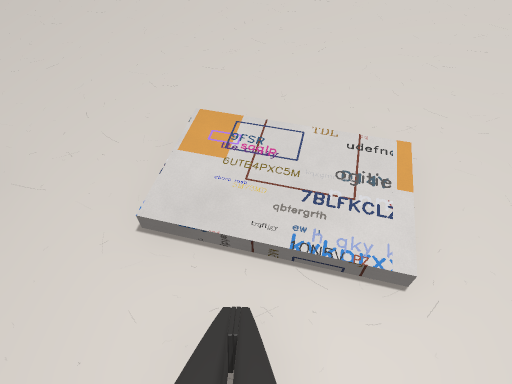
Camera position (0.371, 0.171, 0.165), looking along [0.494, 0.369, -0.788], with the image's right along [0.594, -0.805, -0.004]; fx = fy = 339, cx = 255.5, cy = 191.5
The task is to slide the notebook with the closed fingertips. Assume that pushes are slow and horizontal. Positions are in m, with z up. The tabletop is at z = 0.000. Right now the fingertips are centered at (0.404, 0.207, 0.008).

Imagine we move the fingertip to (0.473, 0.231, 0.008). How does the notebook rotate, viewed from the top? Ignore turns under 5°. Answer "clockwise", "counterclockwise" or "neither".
neither

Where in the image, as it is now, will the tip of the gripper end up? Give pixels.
(277, 199)

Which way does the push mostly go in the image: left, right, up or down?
up

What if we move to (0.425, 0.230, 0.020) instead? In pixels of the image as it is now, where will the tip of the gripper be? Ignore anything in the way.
(224, 251)
